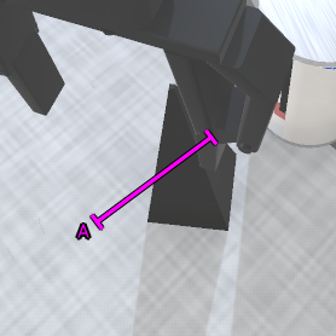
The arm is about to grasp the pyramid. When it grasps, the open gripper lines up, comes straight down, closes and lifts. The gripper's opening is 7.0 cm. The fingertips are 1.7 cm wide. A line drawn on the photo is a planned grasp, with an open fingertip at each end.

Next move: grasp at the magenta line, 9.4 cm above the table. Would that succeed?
No
